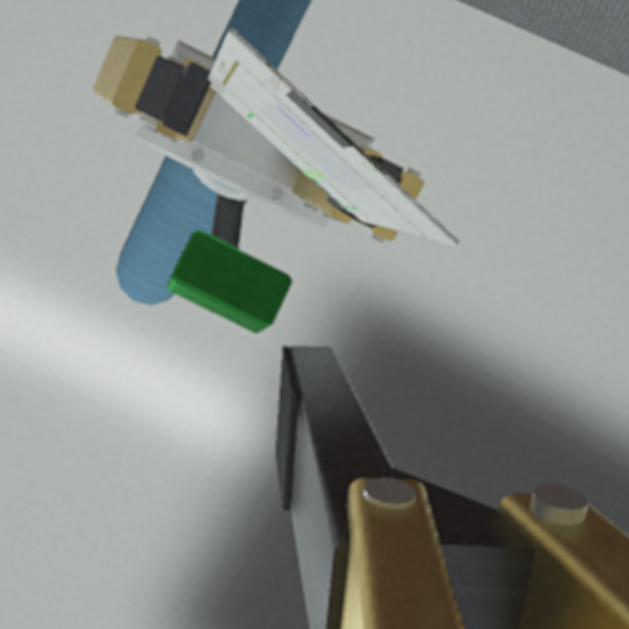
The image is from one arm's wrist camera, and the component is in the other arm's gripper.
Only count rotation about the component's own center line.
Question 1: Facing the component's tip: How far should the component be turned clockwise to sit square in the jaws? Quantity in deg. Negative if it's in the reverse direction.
-16

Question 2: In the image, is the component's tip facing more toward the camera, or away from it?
toward

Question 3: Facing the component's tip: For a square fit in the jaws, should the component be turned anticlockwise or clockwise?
anticlockwise
